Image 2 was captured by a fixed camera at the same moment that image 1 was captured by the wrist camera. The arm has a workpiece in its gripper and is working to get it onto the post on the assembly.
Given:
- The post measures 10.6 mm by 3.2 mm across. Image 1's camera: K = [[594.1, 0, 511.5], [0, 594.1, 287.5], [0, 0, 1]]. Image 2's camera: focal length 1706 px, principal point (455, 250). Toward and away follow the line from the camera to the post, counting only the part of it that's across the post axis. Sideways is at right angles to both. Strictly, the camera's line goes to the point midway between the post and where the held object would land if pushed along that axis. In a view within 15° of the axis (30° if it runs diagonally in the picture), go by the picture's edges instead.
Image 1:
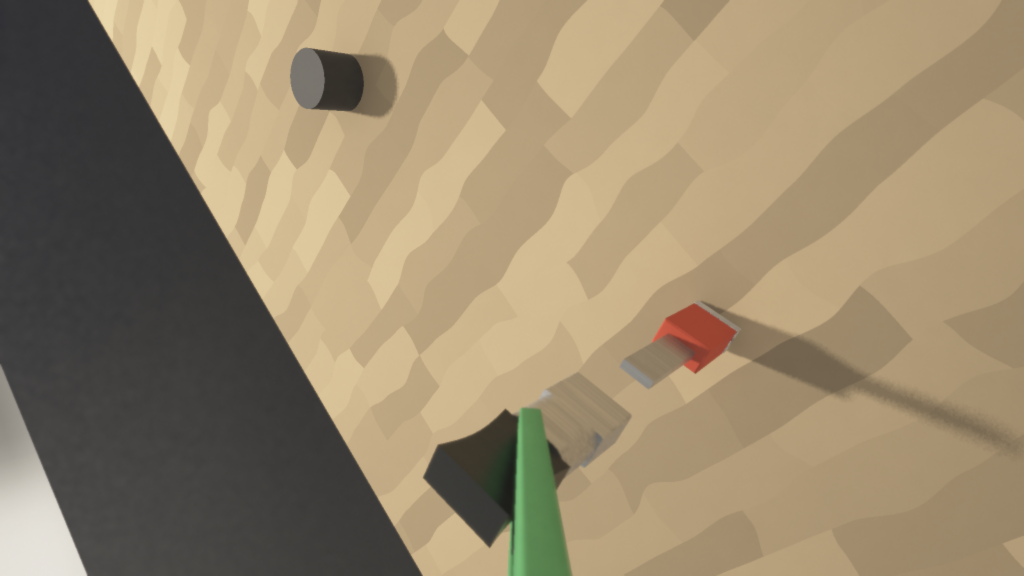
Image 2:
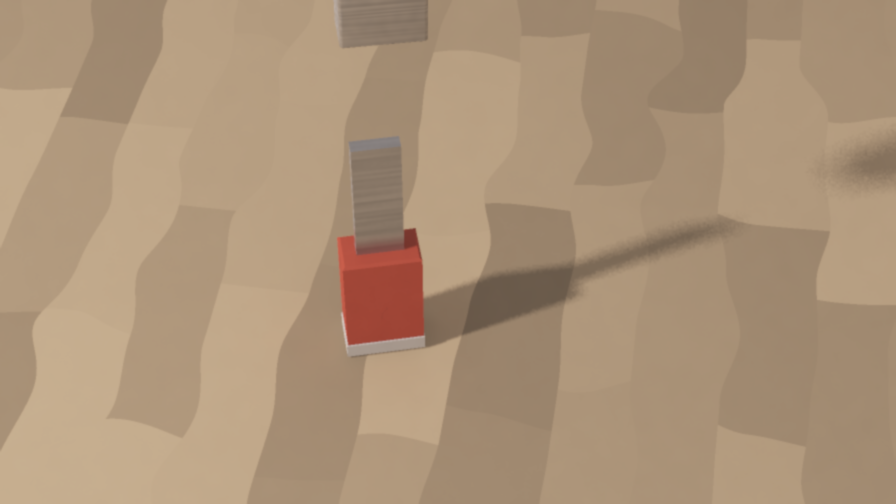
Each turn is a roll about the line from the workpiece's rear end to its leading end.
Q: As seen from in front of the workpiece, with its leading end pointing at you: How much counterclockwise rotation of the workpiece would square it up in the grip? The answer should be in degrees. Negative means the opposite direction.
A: -22
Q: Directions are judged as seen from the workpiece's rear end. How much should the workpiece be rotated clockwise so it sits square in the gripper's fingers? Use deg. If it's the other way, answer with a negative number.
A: -22
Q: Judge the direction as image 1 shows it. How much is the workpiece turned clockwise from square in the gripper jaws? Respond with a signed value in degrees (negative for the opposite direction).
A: +22
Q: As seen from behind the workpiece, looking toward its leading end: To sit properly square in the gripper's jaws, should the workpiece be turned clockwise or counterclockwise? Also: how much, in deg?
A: 22 deg counterclockwise
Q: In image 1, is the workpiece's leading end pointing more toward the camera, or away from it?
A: Away
